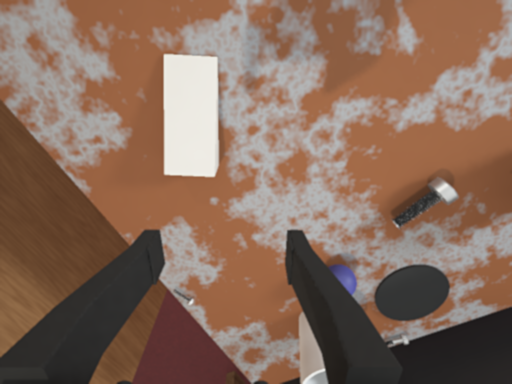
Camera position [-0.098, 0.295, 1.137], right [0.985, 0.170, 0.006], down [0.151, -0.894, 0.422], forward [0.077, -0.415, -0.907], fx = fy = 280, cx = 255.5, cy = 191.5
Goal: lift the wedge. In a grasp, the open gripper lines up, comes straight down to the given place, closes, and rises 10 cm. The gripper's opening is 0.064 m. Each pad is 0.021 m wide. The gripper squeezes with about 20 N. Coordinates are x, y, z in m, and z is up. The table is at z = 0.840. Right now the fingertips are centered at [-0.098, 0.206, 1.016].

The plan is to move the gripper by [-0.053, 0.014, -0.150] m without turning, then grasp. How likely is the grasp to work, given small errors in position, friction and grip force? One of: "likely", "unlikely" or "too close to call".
too close to call

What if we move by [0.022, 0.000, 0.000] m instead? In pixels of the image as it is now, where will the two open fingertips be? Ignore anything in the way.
[206, 252] and [327, 252]

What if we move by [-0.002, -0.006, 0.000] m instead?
[159, 255] and [280, 255]

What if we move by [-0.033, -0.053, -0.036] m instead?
[128, 271] and [219, 271]

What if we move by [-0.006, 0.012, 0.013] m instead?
[142, 241] and [282, 242]

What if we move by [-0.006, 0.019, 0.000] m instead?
[151, 214] and [281, 214]

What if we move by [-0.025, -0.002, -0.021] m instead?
[129, 221] and [239, 221]

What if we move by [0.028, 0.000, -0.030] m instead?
[222, 224] and [324, 224]

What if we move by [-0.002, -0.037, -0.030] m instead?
[170, 264] and [266, 265]
